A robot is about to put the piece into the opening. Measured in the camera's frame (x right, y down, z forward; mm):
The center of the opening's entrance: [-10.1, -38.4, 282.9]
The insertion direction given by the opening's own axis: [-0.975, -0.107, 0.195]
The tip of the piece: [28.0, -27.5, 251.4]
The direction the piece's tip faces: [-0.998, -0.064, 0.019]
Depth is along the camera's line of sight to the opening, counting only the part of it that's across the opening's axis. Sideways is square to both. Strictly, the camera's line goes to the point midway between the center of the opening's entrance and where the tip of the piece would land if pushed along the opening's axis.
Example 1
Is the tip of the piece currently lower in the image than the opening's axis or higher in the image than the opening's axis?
lower

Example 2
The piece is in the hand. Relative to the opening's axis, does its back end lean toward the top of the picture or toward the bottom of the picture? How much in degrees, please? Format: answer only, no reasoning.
up, 1°

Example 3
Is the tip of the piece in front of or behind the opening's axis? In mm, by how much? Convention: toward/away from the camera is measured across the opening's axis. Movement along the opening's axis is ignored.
in front, 23.9 mm

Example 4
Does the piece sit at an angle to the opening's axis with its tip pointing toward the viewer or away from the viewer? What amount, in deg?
toward, 10°
